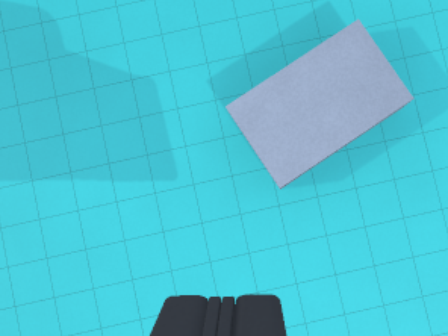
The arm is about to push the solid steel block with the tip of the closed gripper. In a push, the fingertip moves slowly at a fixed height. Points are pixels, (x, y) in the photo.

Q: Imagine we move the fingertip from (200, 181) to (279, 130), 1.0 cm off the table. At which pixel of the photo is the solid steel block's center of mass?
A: (317, 107)

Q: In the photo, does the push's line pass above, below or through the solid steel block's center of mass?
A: Through it

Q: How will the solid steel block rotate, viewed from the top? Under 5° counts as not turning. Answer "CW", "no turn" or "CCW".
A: no turn
